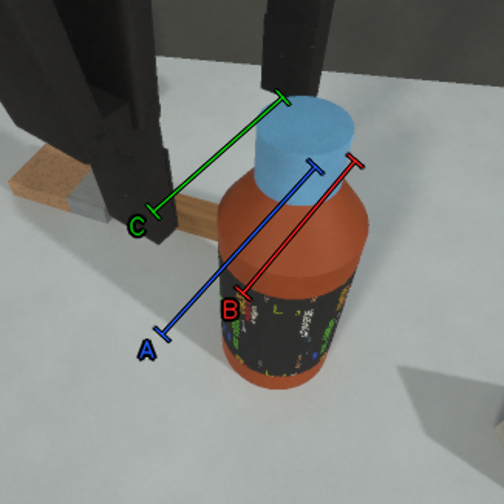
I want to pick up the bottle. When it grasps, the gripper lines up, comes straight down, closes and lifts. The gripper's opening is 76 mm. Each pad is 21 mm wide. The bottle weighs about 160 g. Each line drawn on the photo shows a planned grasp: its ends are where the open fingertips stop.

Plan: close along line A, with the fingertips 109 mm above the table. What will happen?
A finger hits the bottle on the way in.
